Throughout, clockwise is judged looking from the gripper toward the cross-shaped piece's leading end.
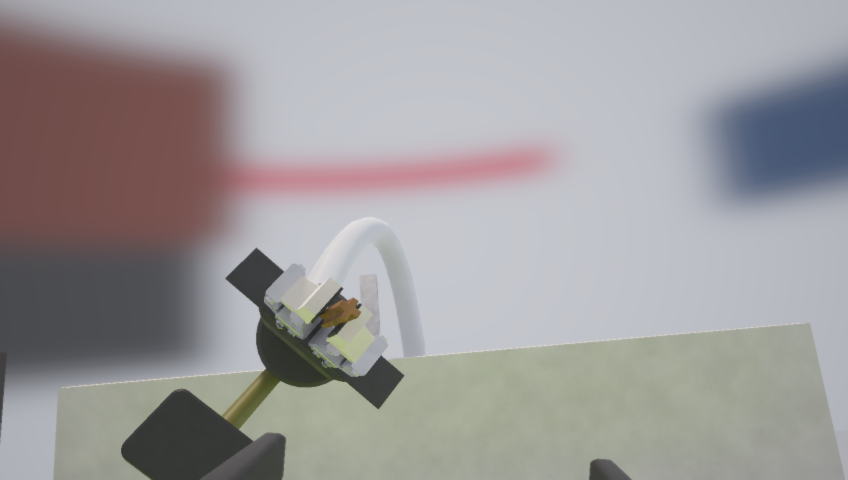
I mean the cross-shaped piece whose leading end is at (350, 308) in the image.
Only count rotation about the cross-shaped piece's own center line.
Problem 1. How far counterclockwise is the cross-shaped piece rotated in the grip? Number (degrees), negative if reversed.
-9

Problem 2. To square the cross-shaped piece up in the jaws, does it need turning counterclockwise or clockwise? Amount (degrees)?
counterclockwise, 9 degrees
